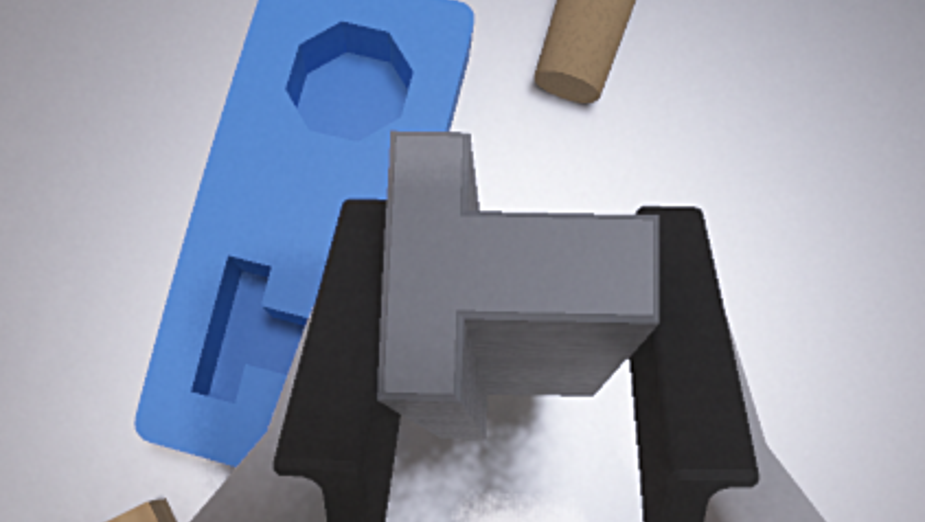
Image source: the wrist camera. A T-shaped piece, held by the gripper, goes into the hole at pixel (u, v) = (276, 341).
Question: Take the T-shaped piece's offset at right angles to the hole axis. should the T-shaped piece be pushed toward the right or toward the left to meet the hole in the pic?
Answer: toward the left

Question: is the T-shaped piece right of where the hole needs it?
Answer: yes

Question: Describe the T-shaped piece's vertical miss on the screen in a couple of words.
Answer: Too far down

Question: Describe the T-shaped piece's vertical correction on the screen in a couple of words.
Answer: Move it up

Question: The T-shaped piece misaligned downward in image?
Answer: Yes

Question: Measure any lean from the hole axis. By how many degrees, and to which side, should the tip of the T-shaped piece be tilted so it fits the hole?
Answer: 5° to the left

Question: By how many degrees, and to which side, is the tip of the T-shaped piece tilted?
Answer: 5° to the right

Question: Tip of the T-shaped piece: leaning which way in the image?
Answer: Right

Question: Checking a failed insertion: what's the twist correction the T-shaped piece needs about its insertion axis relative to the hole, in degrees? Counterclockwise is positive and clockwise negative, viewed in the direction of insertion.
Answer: -12°
